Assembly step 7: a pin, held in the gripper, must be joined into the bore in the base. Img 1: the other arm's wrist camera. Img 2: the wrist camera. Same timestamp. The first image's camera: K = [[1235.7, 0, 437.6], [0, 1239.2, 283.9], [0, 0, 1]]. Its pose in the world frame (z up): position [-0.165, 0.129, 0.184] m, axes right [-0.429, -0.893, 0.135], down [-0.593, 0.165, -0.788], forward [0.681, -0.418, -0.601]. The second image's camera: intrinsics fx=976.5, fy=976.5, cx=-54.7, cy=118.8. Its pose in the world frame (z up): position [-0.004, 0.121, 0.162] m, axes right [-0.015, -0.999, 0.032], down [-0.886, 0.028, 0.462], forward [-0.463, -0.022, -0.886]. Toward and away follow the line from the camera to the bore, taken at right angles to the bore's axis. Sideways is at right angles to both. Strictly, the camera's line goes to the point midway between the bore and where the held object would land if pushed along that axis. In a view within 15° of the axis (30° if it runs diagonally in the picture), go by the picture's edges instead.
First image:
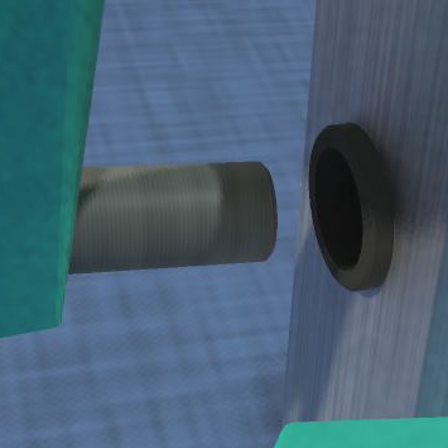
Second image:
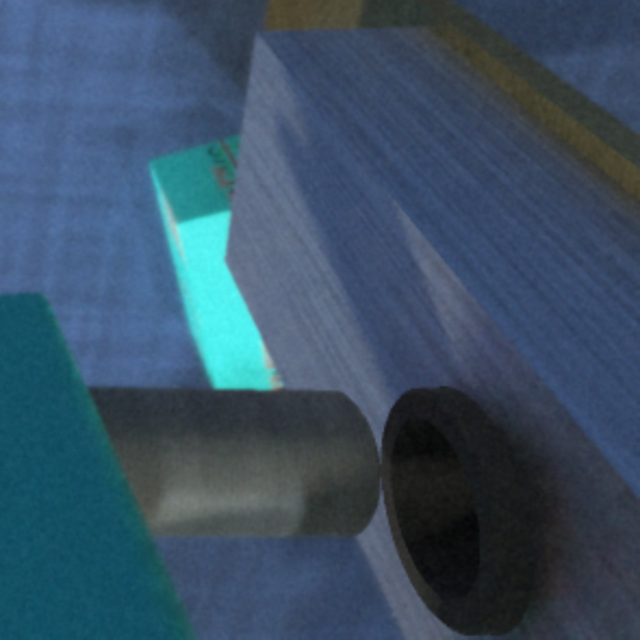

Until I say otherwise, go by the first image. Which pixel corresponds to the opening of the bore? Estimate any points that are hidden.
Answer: (337, 209)

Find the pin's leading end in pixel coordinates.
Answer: (266, 211)

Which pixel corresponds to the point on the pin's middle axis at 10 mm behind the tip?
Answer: (171, 216)

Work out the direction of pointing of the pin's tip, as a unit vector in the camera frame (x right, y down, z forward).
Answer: [0.93, -0.07, 0.37]

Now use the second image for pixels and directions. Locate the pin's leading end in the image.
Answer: (347, 461)

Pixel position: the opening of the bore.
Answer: (431, 506)

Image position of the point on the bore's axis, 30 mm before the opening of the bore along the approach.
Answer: (45, 520)

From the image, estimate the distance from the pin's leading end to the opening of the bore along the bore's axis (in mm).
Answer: 7

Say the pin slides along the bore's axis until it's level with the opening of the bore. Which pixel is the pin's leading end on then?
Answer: (432, 458)

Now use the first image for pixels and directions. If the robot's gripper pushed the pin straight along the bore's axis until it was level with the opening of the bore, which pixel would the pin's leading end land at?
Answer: (324, 202)

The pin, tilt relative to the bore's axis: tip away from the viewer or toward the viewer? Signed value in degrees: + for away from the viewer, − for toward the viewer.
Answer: -3.5

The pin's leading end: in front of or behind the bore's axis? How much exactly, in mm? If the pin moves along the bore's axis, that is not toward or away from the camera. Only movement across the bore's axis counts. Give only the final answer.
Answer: 4 mm behind

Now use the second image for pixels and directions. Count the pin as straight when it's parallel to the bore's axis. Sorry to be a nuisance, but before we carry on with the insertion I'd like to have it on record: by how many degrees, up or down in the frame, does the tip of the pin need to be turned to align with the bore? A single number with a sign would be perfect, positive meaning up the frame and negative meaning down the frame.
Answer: +2.2°

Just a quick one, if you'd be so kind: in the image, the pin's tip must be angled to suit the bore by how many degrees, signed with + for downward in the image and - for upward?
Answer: -2.2°
